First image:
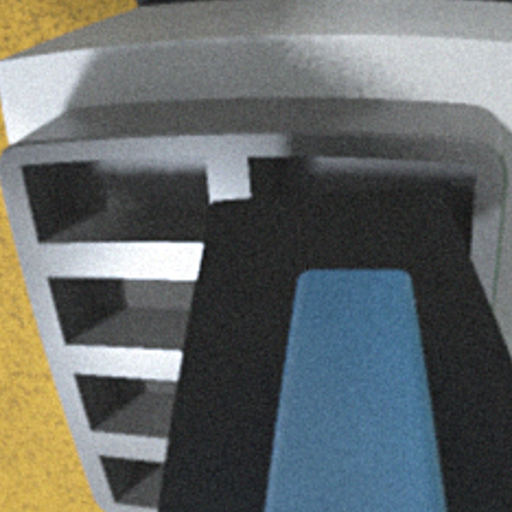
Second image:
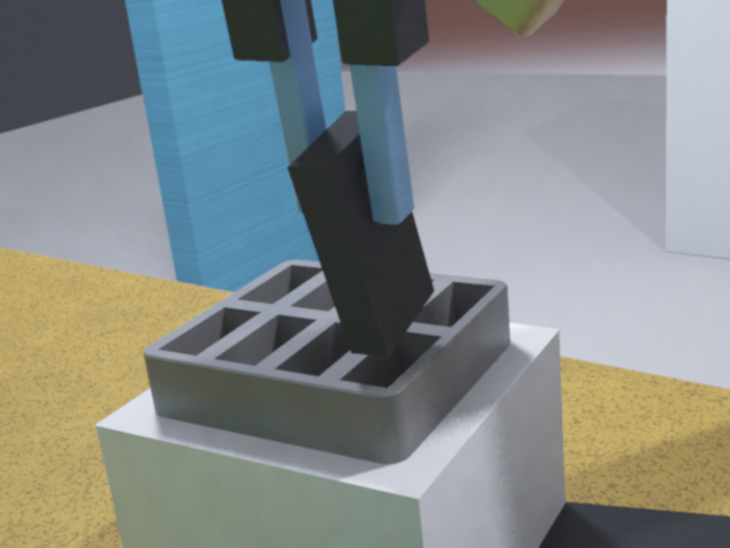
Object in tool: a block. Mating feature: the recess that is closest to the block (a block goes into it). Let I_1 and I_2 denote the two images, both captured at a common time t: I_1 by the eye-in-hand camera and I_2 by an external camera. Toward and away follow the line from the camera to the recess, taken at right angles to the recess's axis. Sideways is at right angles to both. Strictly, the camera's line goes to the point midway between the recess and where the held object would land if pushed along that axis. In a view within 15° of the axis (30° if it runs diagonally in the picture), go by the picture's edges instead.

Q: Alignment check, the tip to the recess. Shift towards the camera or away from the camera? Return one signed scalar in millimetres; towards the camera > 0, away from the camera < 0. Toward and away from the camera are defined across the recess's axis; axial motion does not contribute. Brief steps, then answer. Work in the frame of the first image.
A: The first image: tip at (328, 230), recess at (360, 205)
The second image: tip at (394, 321), recess at (392, 357)
Let g be the gap along the axis, d the offset away from the first image's camera, and s the offset to the right in the first image
s ≈ -4.1 mm
In the first image it looks 7.2 mm out along the axis: 0.4 g + 0.91 d + 0.03 s = 7.2
In the second image it looks 14.6 mm out along the axis: 0.9 g + 0.34 d - 0.26 s = 14.6
Solving: g = 14.4 mm, d = 1.7 mm
=> 1.7

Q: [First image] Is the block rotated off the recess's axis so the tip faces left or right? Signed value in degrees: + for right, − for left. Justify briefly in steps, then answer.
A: Tip at (328, 230)
10 mm back along its center line: (330, 254)
If it were straight, that would be at (318, 251)
The difference has a component of 12.2 px right
At about 5.18 px/mm, that's 12.2 / 5.18 = 2.4 mm
Its back end leans asin(2.4 / 10) = 14° that way, so its tip points left
=> -14

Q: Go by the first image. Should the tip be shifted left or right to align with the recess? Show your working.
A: Tip at (328, 230), recess at (360, 205)
Gap along the axis ≈ 14.3 mm
Pushed straight in, it lands at (340, 204)
Its miss has a component of 18.4 px left
Scale that way ≈ 4.52 px/mm
Offset = 18.4 / 4.52 = 4.1 mm
=> right
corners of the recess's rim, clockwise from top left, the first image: (247, 155), (477, 165), (470, 258), (254, 245)
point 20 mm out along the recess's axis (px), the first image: (344, 243)
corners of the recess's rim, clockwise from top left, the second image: (339, 380), (396, 330), (442, 336), (387, 388)
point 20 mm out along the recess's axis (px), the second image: (387, 313)
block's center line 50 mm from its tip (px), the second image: (362, 219)
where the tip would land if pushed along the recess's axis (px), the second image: (397, 353)

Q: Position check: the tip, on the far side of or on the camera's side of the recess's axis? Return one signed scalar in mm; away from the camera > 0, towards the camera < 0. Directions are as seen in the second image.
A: 3.8

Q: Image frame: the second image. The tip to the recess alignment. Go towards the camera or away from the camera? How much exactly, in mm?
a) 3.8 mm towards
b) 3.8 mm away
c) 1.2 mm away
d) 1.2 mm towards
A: a
